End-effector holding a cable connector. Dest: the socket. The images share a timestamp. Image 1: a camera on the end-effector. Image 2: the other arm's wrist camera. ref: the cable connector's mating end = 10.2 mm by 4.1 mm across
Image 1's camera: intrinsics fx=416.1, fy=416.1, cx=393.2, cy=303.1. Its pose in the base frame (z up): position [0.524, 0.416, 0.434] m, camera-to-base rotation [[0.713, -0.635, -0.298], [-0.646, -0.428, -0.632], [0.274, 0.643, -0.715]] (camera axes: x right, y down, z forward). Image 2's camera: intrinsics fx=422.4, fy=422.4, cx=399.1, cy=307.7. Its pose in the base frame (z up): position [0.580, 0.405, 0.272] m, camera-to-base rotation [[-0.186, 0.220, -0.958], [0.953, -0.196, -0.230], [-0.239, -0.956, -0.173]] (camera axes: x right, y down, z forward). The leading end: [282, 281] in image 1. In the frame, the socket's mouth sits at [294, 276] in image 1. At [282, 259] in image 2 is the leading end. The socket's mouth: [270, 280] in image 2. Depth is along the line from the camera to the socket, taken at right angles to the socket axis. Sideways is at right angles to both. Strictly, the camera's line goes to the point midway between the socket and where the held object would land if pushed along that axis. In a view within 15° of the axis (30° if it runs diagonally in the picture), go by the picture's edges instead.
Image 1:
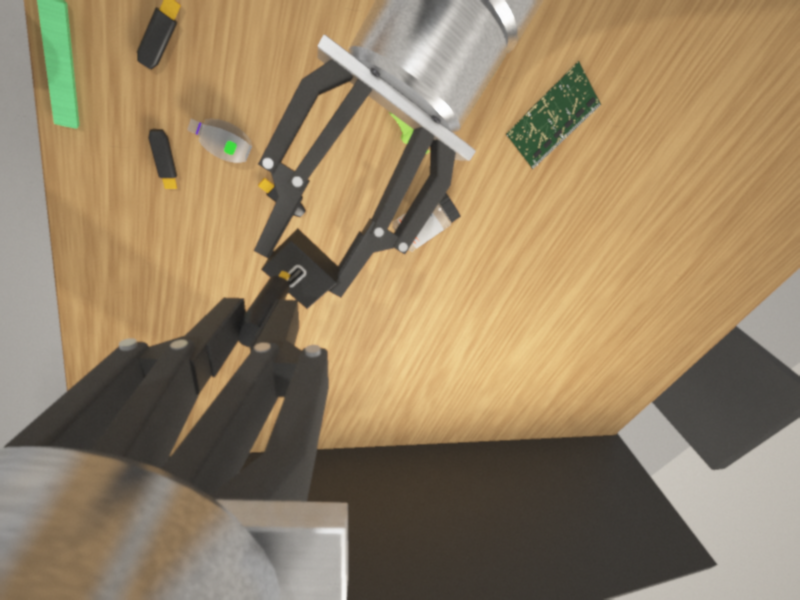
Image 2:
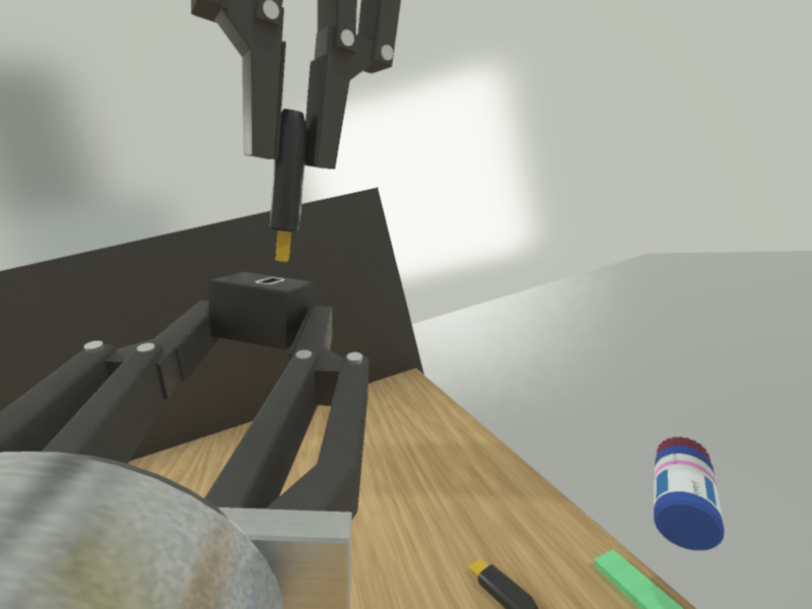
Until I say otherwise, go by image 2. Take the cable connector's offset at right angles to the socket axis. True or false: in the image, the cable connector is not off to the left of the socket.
True
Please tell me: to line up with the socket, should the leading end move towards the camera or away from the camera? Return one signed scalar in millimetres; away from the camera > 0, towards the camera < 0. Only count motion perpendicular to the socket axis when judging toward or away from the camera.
-0.2
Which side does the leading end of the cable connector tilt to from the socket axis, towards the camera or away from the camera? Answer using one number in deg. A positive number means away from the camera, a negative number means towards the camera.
+1
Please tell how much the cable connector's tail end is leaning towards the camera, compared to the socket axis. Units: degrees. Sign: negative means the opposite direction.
+1
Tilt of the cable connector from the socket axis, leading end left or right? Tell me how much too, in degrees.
2 degrees left
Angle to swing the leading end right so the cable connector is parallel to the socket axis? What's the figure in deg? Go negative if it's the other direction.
+2
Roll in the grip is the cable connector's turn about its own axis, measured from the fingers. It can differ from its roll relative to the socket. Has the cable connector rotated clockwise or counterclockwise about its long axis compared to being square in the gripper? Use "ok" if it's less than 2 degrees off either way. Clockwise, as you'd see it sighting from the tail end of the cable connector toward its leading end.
clockwise
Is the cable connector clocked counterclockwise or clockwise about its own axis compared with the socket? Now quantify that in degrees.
23 degrees counterclockwise
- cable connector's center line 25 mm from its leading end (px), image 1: [268, 304]
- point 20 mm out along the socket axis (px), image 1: [286, 294]
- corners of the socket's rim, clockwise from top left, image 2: [256, 282], [272, 277], [283, 279], [268, 284]
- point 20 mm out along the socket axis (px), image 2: [271, 226]
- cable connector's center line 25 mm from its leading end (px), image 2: [287, 190]
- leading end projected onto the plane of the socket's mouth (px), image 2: [281, 281]
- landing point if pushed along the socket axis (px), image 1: [285, 274]
